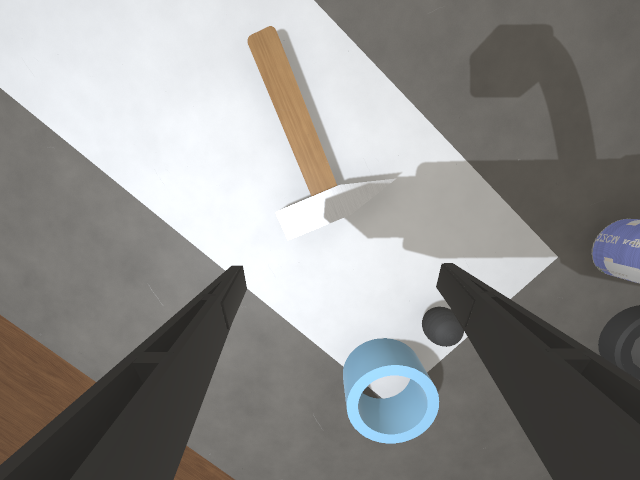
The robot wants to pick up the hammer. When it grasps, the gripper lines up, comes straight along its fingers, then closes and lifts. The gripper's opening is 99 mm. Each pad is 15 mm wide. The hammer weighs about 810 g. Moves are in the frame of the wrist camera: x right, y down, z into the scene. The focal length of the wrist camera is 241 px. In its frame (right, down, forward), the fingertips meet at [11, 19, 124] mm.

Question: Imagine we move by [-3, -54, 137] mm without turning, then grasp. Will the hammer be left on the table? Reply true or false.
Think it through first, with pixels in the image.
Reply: Open fingertips: [281, 208] and [373, 207]
Their height above the table: 11 mm
Way in: a finger hits the hammer at [278, 218].
Answer: true
